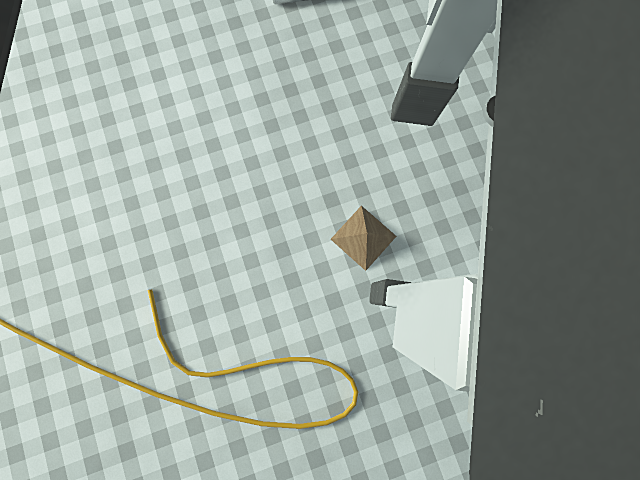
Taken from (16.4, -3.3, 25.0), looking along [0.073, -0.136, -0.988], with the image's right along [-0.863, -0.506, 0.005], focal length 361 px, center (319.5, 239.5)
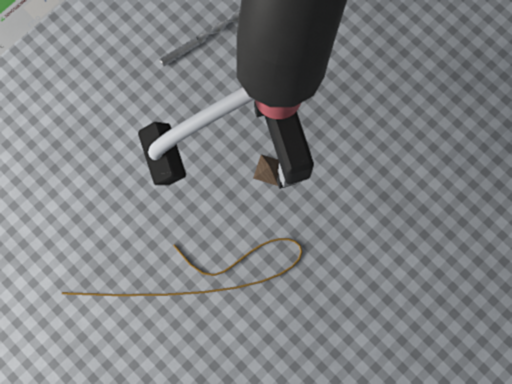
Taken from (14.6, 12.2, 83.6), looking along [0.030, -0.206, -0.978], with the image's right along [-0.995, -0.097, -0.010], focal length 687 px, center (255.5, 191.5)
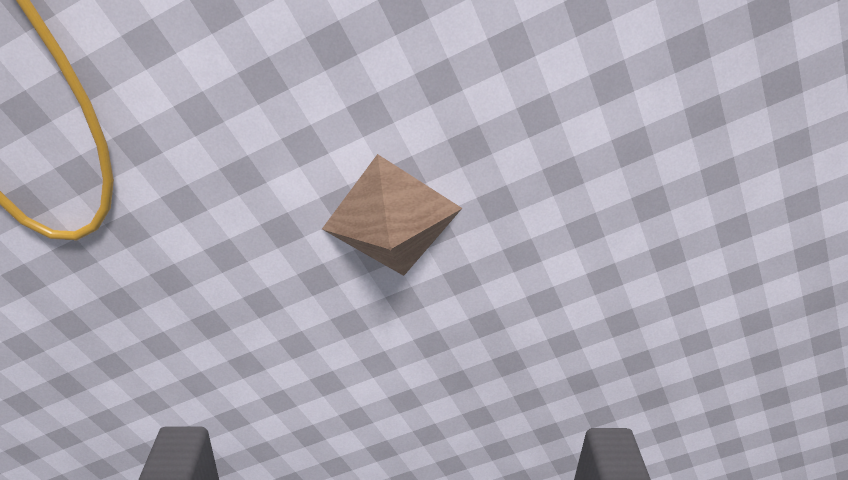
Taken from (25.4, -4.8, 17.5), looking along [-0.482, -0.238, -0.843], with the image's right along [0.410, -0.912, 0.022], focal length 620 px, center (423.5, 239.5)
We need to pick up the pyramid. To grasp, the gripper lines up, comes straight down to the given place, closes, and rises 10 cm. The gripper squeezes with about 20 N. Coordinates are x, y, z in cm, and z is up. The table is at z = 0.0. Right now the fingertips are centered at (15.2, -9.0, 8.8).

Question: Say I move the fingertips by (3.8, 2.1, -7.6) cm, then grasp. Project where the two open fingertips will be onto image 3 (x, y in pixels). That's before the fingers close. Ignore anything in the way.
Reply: (245, 127) and (522, 132)

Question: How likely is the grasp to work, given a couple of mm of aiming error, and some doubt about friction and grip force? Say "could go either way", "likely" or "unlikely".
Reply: unlikely
